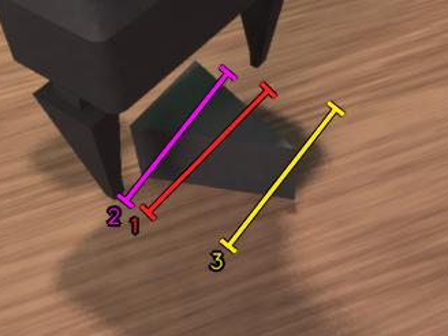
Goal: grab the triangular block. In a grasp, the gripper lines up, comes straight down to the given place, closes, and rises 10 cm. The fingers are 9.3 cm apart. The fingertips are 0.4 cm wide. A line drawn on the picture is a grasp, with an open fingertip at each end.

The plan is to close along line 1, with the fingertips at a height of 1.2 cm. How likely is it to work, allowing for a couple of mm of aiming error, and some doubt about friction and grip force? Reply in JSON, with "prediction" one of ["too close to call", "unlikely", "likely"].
{"prediction": "likely"}
